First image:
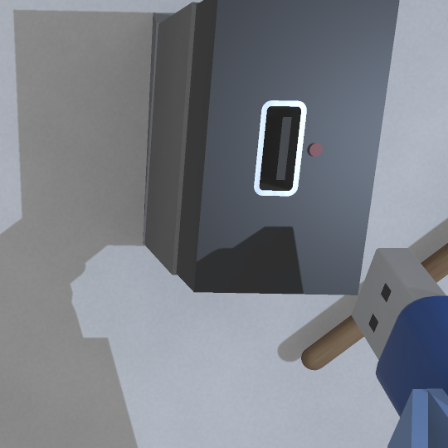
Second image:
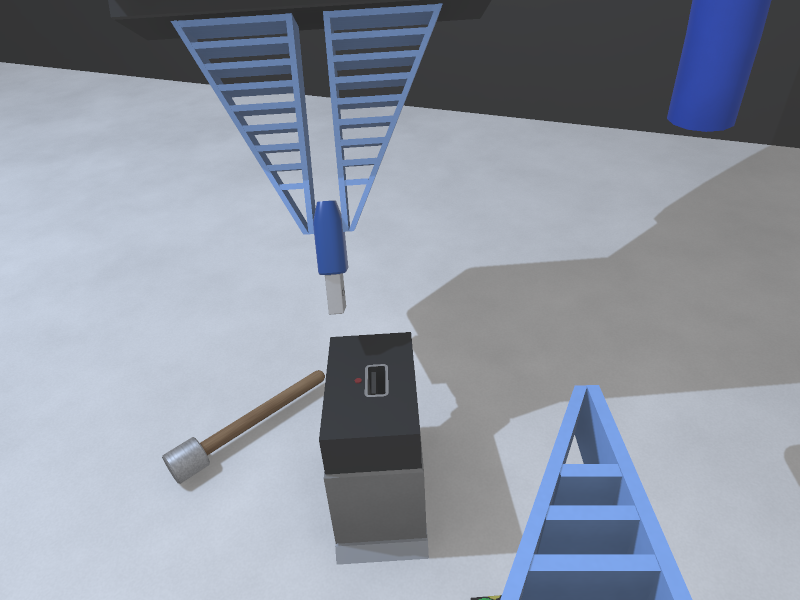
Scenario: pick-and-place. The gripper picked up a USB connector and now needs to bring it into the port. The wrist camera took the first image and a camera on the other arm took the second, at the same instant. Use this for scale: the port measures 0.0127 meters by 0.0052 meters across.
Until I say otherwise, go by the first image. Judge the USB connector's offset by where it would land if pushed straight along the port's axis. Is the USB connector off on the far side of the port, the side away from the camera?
Yes
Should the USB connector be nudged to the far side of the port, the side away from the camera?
No
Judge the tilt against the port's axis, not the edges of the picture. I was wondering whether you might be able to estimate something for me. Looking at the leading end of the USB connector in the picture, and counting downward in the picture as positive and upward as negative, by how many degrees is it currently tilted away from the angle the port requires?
-22°
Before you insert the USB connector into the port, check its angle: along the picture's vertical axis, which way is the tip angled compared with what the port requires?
Up
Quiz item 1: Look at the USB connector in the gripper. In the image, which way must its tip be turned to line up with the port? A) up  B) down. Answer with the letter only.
B
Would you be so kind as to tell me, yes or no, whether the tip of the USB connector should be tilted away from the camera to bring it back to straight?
Yes
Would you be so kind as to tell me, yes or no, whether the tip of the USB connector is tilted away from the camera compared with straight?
No
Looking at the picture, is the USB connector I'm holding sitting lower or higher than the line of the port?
lower
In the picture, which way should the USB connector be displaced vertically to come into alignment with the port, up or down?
Up
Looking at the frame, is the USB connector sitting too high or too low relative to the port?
Too low
